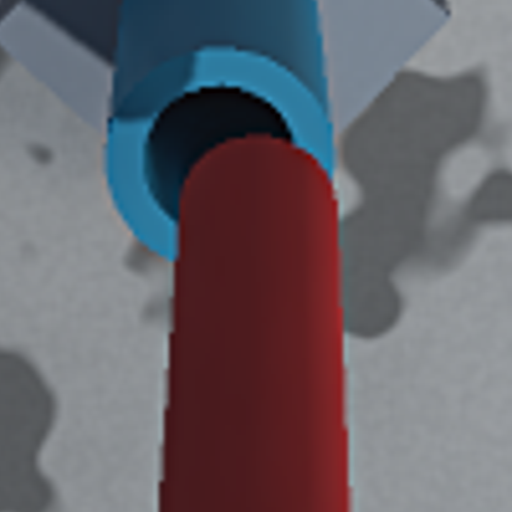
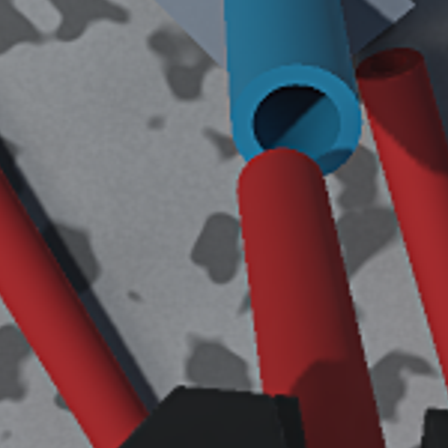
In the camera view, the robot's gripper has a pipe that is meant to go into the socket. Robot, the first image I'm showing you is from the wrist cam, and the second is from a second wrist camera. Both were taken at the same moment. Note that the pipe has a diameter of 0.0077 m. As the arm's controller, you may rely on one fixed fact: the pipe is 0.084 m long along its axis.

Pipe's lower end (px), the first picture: (258, 210)
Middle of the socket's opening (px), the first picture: (219, 160)
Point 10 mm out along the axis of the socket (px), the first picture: (220, 216)
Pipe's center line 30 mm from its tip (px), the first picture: (254, 477)
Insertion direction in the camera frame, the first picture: [0.00, -0.15, 0.99]
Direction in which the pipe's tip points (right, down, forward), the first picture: [0.02, -0.23, 0.97]
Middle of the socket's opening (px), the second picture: (296, 124)
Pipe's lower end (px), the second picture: (281, 189)
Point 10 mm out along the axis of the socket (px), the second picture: (302, 174)
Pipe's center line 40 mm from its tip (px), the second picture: (322, 421)
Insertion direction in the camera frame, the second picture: [0.07, -0.34, 0.94]
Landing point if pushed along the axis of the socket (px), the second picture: (275, 130)
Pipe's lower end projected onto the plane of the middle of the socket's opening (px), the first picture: (255, 146)

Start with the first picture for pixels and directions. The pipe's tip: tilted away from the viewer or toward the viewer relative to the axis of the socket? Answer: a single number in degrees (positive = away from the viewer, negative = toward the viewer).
-5

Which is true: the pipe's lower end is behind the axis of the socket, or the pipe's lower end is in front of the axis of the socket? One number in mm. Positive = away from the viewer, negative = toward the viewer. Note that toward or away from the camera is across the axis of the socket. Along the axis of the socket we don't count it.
-0.7

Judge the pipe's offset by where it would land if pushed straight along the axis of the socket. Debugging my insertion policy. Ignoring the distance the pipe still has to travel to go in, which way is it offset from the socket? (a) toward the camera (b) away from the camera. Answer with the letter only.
a

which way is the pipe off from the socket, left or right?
right

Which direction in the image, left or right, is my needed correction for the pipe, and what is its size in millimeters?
Left, 1.9 mm

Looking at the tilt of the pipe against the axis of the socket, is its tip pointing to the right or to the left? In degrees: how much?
Right, 1 degree

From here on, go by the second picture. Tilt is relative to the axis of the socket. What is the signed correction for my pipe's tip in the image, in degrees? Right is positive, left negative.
2°

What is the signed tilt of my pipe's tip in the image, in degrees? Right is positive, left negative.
-2°
